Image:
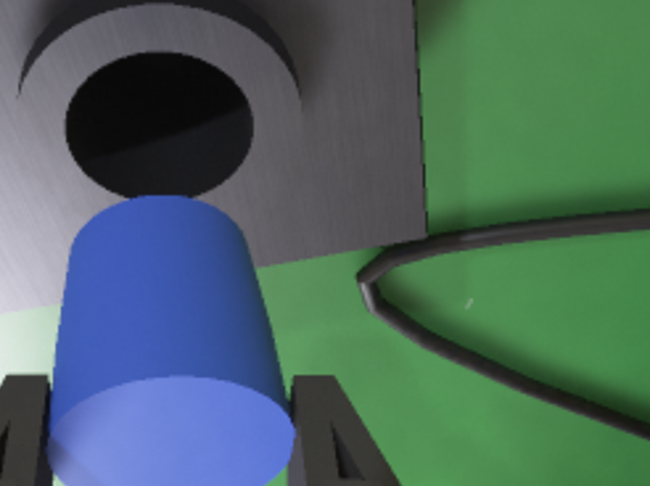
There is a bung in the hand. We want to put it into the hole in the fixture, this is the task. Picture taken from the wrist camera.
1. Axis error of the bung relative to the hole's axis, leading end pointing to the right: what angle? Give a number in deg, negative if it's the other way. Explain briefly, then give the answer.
Leading end at (159, 262)
20 mm back along its center line: (167, 390)
If it were straight, that would be at (160, 391)
The difference has a component of 7.2 px to the right
At about 8.78 px/mm, that's 7.2 / 8.78 = 0.8 mm
Its back end leans asin(0.8 / 20) = 2° that way, so its leading end points to the left
Answer: -2
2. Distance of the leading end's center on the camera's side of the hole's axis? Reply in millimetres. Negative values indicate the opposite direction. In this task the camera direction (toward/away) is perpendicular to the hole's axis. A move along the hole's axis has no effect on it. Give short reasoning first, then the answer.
Leading end at (159, 262), hole at (159, 132)
Gap along the axis ≈ 23.5 mm
Pushed straight in, it lands at (158, 138)
Its miss has a component of 5.7 px further from the camera
Scale that way ≈ 5.72 px/mm
Offset = 5.7 / 5.72 = 1.0 mm
Answer: -1.0
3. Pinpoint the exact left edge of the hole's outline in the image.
(65, 133)
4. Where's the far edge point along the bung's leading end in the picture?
(159, 320)
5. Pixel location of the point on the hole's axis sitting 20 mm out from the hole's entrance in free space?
(160, 236)
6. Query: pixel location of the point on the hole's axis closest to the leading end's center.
(160, 257)
